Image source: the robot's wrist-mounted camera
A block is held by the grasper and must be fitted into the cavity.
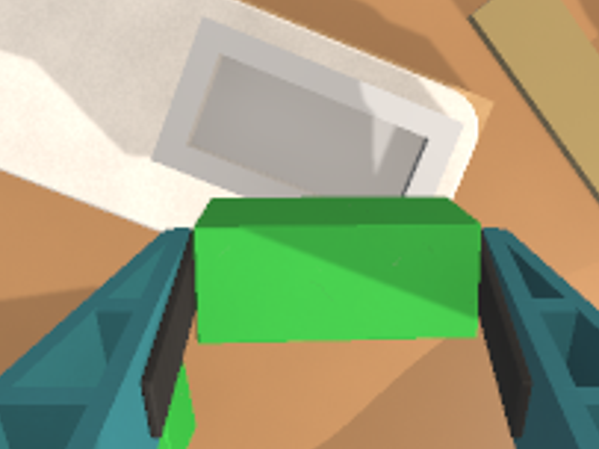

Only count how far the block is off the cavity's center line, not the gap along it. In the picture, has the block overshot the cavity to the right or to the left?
It has overshot to the right.

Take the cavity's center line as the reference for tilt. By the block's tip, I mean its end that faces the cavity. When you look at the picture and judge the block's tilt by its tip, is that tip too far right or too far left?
The tip is too far left.

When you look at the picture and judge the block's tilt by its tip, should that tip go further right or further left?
The tip should go further right.

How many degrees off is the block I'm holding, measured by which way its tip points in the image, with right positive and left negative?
-4°

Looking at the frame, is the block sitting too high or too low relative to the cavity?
Too low

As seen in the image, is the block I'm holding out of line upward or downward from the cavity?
downward

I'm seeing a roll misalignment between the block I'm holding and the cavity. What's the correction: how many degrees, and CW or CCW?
22° CW

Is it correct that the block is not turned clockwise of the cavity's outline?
Yes

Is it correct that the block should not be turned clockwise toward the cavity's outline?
No
